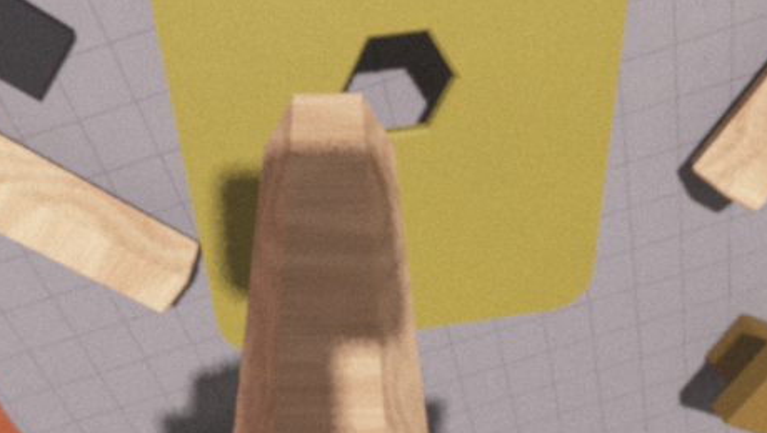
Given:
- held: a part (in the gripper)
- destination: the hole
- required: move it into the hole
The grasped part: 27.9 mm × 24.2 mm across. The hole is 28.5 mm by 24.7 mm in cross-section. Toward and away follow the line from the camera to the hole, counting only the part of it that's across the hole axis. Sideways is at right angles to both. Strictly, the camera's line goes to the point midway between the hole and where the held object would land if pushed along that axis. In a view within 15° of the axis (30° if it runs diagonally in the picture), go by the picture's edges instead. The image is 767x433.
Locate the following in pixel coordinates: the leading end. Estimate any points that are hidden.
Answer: [328, 144]
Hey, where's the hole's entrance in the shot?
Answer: [400, 86]
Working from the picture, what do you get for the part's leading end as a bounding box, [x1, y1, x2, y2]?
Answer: [272, 95, 384, 188]
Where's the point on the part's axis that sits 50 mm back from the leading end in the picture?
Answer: [329, 289]
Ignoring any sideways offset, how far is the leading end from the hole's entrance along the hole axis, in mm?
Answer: 30 mm
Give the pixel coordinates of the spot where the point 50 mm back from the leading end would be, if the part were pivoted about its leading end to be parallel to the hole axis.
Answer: [365, 268]
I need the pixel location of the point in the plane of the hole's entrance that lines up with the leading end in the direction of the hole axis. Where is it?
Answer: [313, 91]
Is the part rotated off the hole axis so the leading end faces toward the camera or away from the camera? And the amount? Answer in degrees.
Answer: Toward, 2 degrees
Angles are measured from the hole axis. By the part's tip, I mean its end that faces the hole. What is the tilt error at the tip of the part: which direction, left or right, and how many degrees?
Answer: Right, 8°
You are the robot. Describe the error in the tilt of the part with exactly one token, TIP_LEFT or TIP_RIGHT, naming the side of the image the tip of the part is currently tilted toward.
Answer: TIP_RIGHT
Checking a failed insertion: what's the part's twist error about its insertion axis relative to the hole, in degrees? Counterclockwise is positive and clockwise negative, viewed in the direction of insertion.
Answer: -3°
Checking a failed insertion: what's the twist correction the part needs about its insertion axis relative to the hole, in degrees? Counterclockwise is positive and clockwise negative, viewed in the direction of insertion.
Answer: 3°
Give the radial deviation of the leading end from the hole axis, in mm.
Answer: 21 mm
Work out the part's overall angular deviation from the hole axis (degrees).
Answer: 8 degrees
